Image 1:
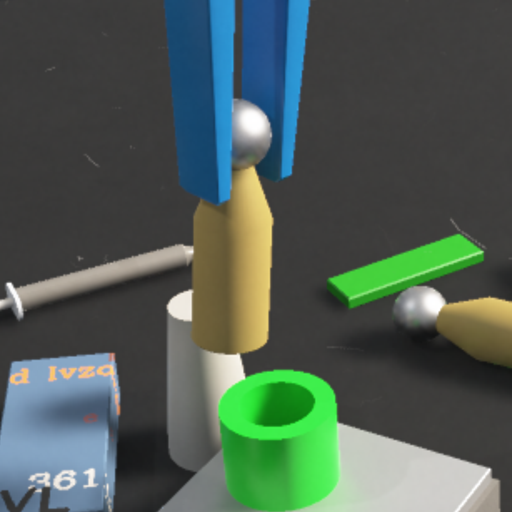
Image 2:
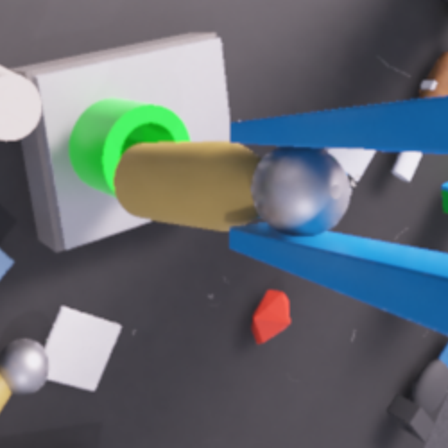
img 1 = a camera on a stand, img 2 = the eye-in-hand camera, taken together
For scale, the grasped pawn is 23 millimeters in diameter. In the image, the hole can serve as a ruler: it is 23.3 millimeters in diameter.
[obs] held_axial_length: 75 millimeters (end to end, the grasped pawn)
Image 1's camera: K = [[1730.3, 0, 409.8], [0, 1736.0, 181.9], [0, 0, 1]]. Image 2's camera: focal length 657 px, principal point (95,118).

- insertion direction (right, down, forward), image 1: [0.04, 0.88, 0.47]
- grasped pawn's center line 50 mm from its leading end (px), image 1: (234,182)
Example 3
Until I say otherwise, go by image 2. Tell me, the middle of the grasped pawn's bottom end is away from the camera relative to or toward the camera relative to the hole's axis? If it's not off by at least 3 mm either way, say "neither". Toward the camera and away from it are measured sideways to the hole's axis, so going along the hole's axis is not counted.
toward
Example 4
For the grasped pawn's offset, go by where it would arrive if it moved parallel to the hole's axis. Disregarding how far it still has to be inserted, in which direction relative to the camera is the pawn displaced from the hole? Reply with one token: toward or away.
toward
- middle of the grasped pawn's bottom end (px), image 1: (229,337)
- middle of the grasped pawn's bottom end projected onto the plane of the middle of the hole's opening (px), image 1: (235,393)
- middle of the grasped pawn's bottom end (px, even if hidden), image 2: (145,180)
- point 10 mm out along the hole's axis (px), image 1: (274,376)
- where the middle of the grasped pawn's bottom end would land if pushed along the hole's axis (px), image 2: (113,169)
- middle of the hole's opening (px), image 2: (149,155)
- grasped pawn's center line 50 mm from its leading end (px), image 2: (254,187)
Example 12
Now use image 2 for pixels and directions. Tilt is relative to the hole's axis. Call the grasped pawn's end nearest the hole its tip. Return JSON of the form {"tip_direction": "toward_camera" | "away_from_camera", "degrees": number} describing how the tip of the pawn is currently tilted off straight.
{"tip_direction": "away_from_camera", "degrees": 3}
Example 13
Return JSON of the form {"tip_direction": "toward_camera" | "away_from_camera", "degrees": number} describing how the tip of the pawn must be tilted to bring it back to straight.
{"tip_direction": "toward_camera", "degrees": 3}
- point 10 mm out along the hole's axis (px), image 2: (165,160)
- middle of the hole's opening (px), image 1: (276,403)
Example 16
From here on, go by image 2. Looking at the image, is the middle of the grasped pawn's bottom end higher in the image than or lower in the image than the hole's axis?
lower
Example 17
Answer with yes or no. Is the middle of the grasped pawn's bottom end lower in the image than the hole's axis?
yes
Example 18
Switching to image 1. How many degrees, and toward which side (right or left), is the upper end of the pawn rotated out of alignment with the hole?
7° to the right
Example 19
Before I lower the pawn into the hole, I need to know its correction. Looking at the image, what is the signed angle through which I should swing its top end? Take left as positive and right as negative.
7°
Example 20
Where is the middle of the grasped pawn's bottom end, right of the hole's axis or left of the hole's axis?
left
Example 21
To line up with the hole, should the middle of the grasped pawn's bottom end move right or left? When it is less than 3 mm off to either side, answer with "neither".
right
